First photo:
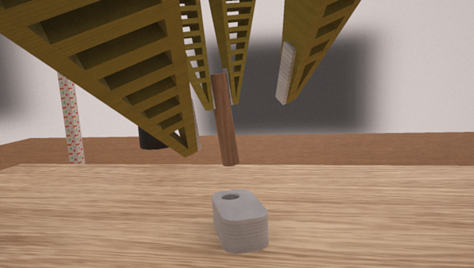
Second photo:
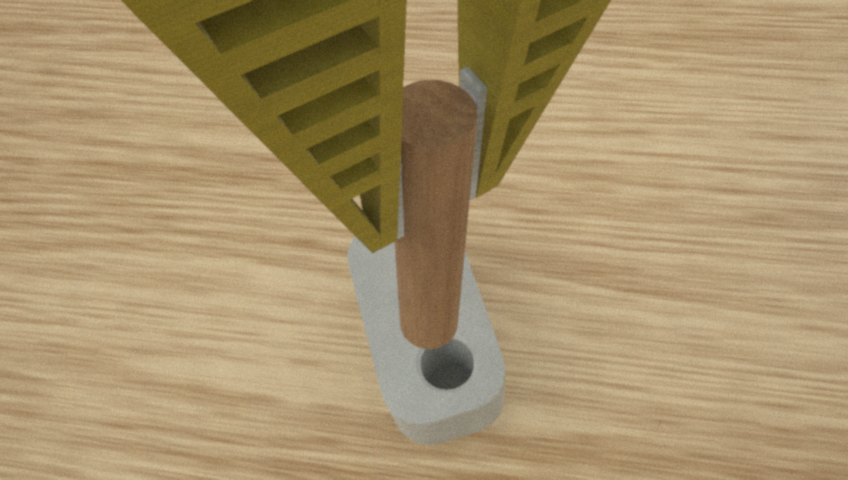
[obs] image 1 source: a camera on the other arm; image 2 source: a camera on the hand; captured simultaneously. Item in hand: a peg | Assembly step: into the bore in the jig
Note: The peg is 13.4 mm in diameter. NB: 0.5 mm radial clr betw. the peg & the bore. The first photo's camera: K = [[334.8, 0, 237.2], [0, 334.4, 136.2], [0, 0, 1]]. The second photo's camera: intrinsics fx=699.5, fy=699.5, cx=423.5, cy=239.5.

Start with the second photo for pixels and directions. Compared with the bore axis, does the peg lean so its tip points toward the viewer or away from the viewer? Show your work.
Tip at (428, 322)
50 mm back along its center line: (430, 194)
If it were straight, that would be at (401, 209)
The difference has a component of 9.4 px away from the viewer
At about 4.99 px/mm, that's 9.4 / 4.99 = 1.9 mm
Its top leans asin(1.9 / 50) = 2° that way, so its tip points toward the viewer
=> toward
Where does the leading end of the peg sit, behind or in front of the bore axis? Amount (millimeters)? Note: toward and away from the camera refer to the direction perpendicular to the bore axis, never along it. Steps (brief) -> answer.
The second photo: tip at (428, 322), bore at (446, 362)
The first photo: tip at (231, 163), bore at (230, 196)
Let g be the gap along the axis, d the offset away from the second photo's camera, and s the offset to the right in the second photo
s ≈ -2.1 mm
In the second photo it looks 9.7 mm out along the axis: 0.33 g + 0.94 d + 0.02 s = 9.7
In the first photo it looks 25.2 mm out along the axis: 0.94 g - 0.34 d - 0.04 s = 25.2
Solving: g = 27.0 mm, d = 0.9 mm
=> behind, 0.9 mm
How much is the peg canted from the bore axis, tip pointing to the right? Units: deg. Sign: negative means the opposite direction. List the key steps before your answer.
Tip at (428, 322)
50 mm back along its center line: (430, 194)
If it were straight, that would be at (401, 209)
The difference has a component of 32.3 px to the right
At about 5.91 px/mm, that's 32.3 / 5.91 = 5.5 mm
Its top leans asin(5.5 / 50) = 6° that way, so its tip points to the left
=> -6
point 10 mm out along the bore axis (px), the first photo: (229, 184)
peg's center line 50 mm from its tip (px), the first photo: (220, 100)
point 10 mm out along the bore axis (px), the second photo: (444, 348)
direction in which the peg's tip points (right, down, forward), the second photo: [0.00, 0.53, 0.85]
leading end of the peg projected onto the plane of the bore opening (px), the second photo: (438, 360)
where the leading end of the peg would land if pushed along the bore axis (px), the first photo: (232, 196)
